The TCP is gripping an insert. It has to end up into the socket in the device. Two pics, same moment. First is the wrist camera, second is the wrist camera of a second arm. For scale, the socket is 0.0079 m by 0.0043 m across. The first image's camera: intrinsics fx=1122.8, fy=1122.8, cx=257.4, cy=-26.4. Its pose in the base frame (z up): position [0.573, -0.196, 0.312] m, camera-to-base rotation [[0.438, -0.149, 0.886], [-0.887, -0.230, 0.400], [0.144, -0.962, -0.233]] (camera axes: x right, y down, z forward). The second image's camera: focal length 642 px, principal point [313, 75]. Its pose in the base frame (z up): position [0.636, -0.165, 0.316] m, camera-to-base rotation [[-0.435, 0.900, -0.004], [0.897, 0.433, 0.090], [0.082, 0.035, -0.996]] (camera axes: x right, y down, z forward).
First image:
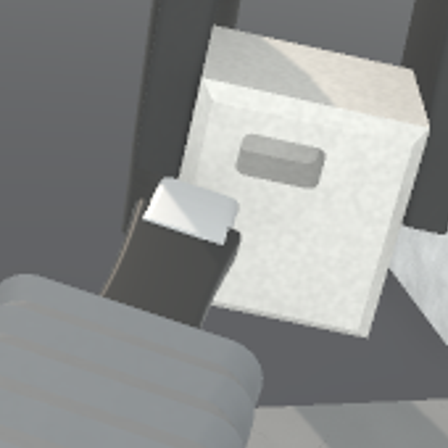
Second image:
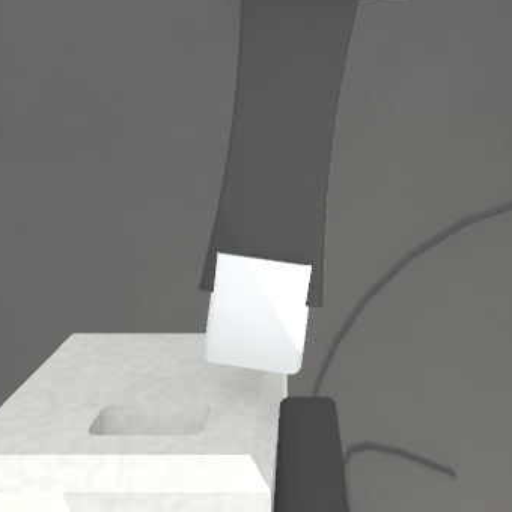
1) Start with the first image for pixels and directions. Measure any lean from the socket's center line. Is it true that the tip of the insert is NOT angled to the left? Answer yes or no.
yes
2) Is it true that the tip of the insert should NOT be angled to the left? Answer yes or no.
no
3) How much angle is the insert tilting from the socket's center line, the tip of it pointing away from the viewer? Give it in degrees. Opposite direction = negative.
1
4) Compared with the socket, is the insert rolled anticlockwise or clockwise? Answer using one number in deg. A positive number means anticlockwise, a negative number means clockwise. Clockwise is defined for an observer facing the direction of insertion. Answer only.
-3
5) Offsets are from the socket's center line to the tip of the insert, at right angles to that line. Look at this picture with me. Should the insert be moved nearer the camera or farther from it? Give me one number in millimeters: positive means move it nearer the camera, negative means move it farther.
+4 mm
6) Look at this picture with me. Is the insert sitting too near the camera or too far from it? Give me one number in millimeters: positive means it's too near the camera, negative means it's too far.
-4 mm
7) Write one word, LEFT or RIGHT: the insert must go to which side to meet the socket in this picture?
RIGHT
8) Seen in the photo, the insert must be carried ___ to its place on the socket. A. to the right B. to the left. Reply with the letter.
A
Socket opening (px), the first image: [280, 161]
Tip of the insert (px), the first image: [196, 205]
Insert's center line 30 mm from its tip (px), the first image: [106, 411]
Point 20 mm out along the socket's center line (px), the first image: [280, 281]
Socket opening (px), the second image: [151, 419]
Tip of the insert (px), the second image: [253, 358]
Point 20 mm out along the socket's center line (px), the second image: [153, 133]
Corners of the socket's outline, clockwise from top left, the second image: [105, 404], [212, 404], [202, 435], [84, 435]
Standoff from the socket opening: 0.2 cm
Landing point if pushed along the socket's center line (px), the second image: [253, 385]
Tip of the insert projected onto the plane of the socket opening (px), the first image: [198, 194]
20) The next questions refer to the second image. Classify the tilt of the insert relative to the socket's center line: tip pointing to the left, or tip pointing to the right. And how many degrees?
Left, 7 degrees
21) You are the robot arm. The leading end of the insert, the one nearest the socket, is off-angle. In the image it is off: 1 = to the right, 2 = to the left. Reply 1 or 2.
2
